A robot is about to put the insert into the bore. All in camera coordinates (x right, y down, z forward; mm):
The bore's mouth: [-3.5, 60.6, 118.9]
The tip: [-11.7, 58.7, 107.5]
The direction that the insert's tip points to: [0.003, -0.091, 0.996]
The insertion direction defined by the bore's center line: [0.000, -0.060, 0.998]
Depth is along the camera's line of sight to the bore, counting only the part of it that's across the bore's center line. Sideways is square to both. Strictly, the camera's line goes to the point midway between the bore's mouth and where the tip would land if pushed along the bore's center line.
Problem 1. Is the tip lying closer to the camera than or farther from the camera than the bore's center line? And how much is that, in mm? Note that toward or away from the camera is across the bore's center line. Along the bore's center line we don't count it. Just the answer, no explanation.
closer, 2 mm
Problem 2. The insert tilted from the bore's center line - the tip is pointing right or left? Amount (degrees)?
0.0°
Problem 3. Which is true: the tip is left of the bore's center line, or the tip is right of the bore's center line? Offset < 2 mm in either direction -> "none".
left
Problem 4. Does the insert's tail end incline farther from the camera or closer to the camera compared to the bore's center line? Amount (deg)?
farther, 1.8°
